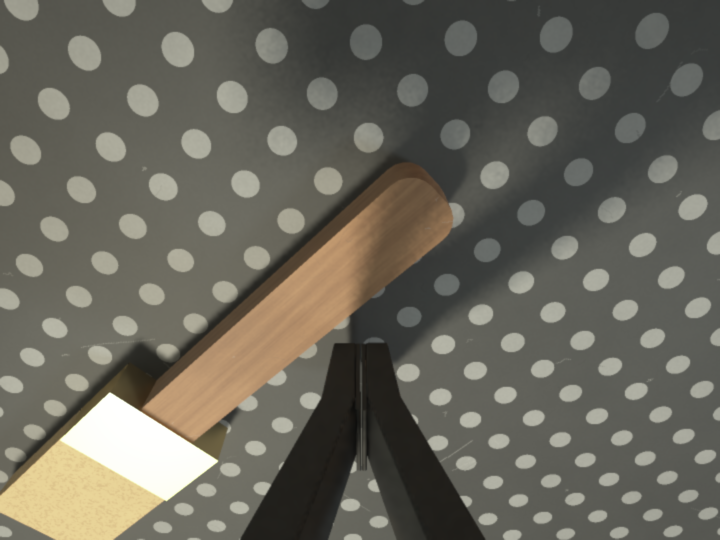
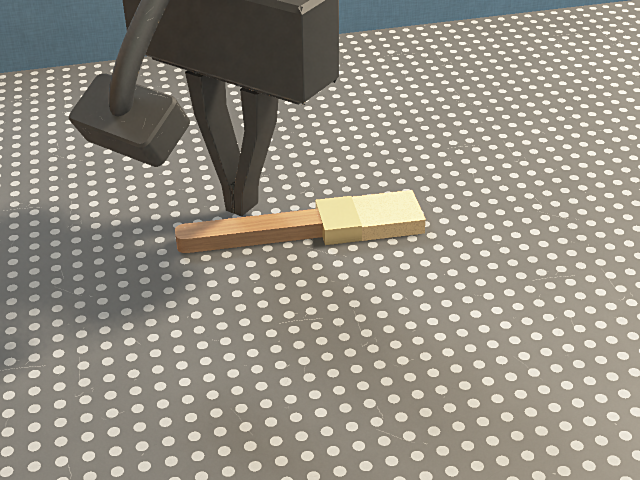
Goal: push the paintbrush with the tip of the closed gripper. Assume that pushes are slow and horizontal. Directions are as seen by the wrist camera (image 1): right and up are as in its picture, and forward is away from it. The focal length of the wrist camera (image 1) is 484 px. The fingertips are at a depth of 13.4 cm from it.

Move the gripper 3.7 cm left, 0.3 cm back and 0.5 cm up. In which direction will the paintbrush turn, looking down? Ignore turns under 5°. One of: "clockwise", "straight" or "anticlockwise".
anticlockwise
